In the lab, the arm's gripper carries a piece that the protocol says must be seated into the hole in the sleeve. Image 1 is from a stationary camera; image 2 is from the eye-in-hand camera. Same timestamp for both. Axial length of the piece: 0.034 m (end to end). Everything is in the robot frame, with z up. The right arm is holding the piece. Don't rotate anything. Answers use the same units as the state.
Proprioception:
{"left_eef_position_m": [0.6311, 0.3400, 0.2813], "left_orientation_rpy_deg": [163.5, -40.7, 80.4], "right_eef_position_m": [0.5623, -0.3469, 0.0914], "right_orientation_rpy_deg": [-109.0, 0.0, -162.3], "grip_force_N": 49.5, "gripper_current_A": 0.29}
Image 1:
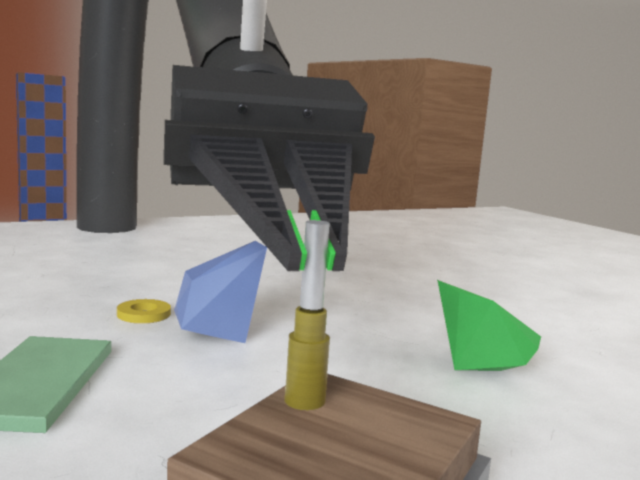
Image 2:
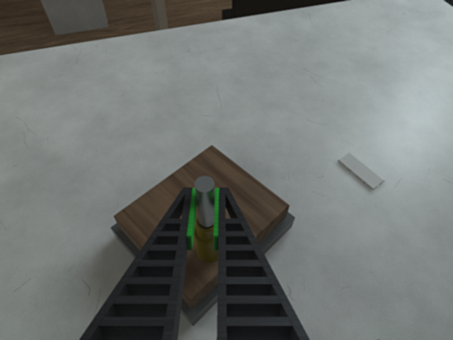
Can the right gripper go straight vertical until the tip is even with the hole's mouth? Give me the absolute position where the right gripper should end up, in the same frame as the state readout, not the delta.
[0.5623, -0.3469, 0.0899]
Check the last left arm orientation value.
[163.5, -40.7, 80.4]
